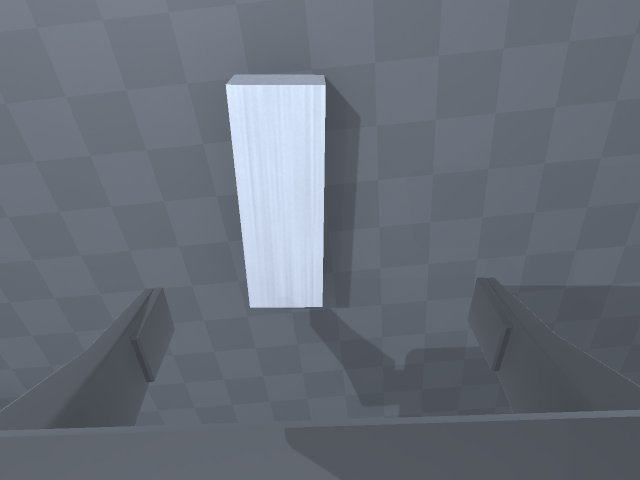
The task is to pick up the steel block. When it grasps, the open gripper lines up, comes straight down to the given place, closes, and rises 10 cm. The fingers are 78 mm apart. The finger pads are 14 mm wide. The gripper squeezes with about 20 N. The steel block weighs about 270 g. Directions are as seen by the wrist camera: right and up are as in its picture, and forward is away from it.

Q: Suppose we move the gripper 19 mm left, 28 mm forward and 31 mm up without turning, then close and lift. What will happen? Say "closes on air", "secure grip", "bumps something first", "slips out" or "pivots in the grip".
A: secure grip

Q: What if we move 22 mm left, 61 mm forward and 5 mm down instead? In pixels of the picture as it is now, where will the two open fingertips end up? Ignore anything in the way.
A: (170, 294) and (361, 288)

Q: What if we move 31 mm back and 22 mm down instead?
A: (106, 458) and (534, 443)

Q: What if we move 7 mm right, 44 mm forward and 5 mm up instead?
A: (234, 273) and (446, 266)

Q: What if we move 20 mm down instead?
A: (169, 385) and (471, 376)
